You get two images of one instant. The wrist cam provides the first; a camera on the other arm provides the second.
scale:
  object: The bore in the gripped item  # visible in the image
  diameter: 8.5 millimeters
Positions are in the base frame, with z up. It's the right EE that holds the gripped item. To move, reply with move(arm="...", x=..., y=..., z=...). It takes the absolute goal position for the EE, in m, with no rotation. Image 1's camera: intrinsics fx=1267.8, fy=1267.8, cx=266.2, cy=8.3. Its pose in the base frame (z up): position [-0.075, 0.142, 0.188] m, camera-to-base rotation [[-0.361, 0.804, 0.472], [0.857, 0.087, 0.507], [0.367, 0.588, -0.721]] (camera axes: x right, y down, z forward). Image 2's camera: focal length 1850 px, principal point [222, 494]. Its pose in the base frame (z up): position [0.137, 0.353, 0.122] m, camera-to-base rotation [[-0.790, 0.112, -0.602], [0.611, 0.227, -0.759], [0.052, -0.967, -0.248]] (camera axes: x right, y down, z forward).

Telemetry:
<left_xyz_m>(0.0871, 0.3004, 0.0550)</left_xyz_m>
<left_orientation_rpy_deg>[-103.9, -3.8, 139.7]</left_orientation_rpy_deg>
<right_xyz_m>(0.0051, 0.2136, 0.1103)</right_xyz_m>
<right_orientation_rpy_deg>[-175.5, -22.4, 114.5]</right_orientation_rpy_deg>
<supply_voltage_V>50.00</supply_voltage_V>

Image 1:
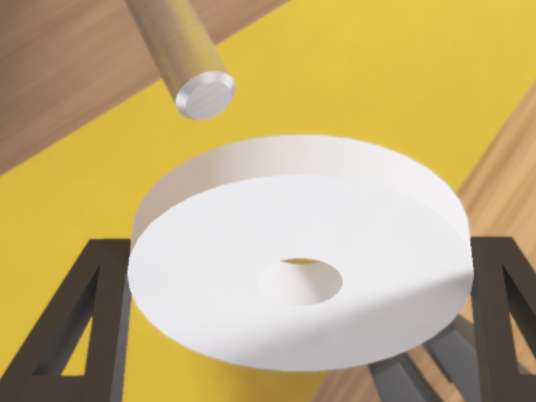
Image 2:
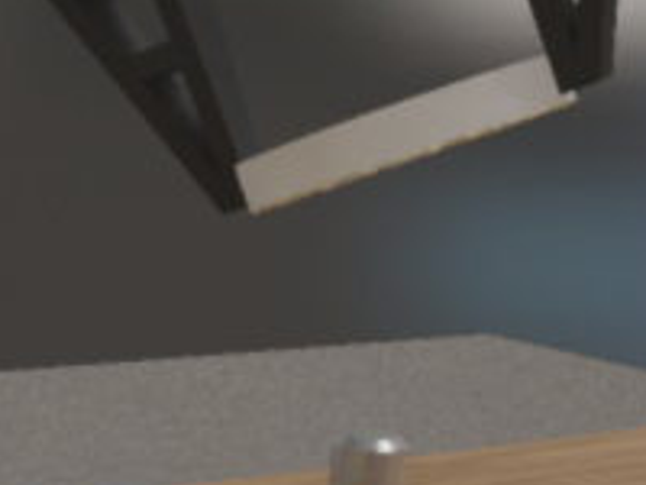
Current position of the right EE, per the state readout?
(0.0051, 0.2136, 0.1103)
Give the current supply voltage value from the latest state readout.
50.00 V
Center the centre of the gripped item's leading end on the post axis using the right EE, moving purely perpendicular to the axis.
move(arm="right", x=0.0096, y=0.2152, z=0.1103)
